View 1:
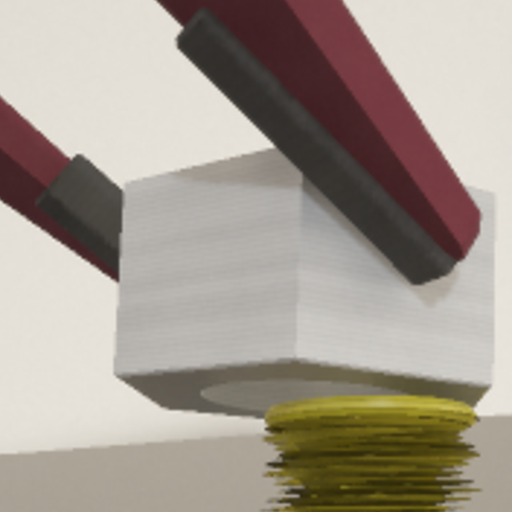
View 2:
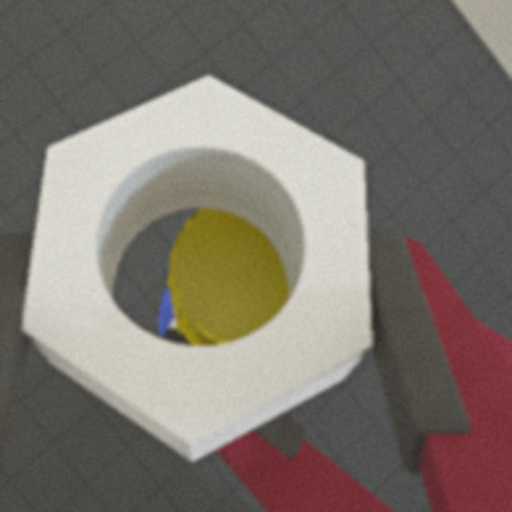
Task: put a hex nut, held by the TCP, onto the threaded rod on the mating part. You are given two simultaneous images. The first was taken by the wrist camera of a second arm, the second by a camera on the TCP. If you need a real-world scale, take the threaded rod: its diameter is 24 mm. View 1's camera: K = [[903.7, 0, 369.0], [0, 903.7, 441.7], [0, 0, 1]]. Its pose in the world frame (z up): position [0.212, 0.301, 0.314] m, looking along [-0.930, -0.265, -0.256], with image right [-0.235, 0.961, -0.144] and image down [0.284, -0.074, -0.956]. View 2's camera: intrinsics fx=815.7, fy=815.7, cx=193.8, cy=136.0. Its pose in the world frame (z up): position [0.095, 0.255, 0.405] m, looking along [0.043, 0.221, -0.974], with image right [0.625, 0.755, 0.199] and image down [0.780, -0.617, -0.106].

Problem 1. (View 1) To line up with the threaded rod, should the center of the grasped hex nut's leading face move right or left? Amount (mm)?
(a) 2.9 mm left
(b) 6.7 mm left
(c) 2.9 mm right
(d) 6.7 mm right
d

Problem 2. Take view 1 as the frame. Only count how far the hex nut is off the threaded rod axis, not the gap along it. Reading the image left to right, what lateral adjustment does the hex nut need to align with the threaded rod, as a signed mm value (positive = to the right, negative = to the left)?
+6.7 mm

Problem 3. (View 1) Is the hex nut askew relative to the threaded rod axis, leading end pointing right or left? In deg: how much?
2.0° left

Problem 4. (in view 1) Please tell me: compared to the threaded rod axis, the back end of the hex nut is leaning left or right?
right

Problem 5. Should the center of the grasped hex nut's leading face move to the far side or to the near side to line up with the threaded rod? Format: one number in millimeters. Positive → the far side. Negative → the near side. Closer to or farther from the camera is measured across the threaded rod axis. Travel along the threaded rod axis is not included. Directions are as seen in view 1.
-4.0

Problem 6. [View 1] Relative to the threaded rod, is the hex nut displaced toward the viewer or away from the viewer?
Away from the viewer
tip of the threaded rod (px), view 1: [370, 410]
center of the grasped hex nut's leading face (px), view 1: [309, 399]
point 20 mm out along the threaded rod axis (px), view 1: [369, 232]
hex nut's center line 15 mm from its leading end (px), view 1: [314, 270]
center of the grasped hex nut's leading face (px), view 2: [200, 289]
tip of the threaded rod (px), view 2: [249, 267]
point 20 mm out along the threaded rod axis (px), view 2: [256, 222]
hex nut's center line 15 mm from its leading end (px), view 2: [200, 255]
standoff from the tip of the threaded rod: 1.8 mm
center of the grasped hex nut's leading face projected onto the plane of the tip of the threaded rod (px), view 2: [201, 292]
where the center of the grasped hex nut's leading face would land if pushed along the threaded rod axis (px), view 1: [309, 415]
